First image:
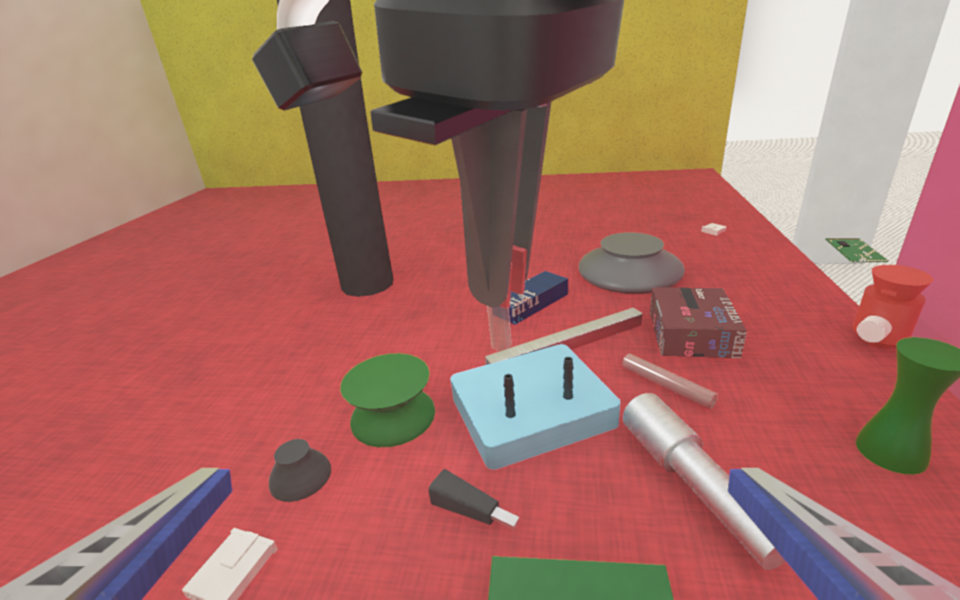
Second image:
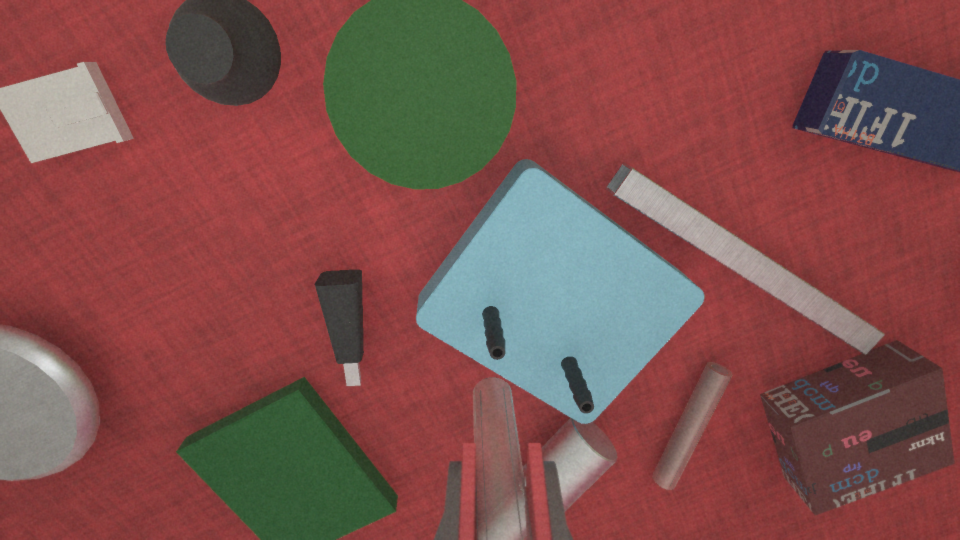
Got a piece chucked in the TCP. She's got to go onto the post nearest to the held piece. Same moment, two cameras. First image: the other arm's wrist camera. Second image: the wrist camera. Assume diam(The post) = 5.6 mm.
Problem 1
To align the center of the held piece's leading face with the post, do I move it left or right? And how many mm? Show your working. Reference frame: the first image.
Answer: Leading end at [501, 345], post at [508, 376]
Gap along the axis ≈ 19.8 mm
Pushed straight on, it lands at [503, 379]
Its miss has a component of 4.6 px left
Scale that way ≈ 2.07 px/mm
Offset = 4.6 / 2.07 = 2.2 mm
=> 2.2 mm right

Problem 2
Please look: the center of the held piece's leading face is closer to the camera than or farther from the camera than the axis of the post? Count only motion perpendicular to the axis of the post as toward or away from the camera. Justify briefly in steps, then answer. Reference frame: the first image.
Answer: The first image: leading end at [501, 345], post at [508, 376]
The second image: leading end at [492, 393], post at [497, 352]
Let g be the gap along the axis, d the offset away from the first image's camera, and s the offset to the right in the first image
s ≈ -2.2 mm
In the first image it looks 14.4 mm out along the axis: 0.8 g + 0.61 d = 14.4
In the second image it looks -2.9 mm across the axis (right is positive): 0.91 d + 0.42 s = -2.9
Solving: g = 19.7 mm, d = -2.2 mm
=> Closer
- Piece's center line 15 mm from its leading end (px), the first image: [498, 317]
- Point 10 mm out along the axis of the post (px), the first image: [507, 359]
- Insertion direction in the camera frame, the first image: [0.08, 0.88, 0.47]
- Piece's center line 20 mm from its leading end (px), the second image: [497, 450]
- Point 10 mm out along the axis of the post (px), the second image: [500, 372]
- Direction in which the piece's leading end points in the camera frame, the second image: [-0.04, -0.35, 0.93]
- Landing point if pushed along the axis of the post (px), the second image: [486, 351]
